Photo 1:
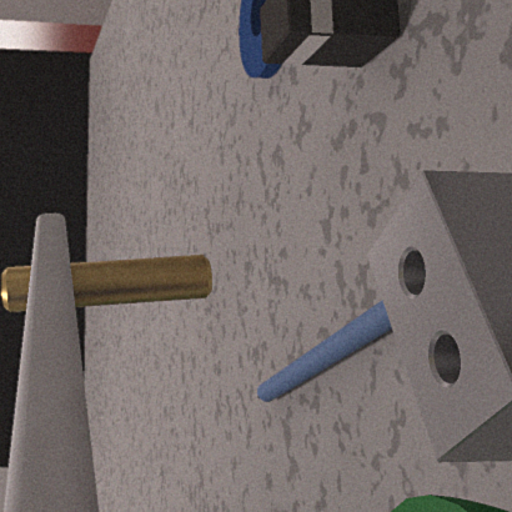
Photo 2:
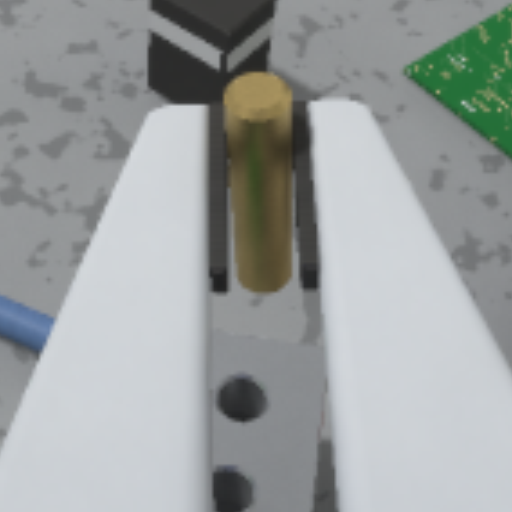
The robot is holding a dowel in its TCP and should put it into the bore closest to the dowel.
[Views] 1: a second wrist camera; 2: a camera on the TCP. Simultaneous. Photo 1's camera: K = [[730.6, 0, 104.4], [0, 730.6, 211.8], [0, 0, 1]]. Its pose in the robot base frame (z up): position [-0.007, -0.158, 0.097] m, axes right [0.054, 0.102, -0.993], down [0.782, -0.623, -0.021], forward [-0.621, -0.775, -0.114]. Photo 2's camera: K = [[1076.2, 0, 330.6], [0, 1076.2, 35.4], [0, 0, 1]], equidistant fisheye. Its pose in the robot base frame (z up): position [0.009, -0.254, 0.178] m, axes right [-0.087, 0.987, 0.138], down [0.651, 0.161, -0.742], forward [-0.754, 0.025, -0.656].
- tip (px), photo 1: [209, 275]
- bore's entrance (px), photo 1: [411, 272]
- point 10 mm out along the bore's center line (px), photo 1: [354, 271]
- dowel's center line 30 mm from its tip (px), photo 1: [23, 288]
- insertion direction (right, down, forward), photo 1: [0.99, 0.02, 0.11]
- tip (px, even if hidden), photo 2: [264, 274]
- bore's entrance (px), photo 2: [242, 397]
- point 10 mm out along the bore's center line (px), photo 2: [247, 365]
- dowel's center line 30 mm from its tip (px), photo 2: [258, 111]
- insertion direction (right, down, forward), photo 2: [-0.14, 0.74, 0.66]
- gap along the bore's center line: 35.1 mm
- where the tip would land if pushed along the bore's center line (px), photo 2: [243, 406]
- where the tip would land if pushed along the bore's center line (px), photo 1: [414, 278]
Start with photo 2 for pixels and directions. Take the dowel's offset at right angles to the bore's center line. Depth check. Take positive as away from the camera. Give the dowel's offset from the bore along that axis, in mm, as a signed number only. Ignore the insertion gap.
-1.4
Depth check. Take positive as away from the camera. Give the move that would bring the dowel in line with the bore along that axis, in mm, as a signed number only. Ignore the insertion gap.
+1.4
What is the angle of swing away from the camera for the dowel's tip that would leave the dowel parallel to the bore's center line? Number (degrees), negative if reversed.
-1
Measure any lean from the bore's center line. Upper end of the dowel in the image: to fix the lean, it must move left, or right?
right
